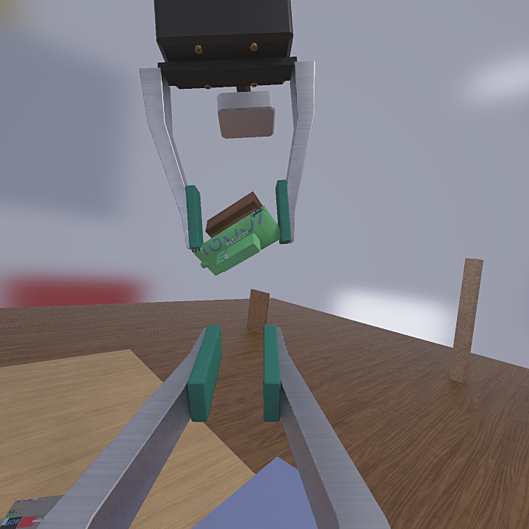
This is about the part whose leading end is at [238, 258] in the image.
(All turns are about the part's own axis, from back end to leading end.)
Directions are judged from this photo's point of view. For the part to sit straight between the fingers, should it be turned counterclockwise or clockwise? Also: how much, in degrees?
Clockwise, 30°
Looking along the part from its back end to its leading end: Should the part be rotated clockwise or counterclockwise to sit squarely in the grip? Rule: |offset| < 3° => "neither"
Counterclockwise
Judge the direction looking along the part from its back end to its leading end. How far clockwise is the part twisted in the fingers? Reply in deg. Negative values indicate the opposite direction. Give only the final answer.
30
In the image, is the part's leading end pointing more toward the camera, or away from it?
Toward
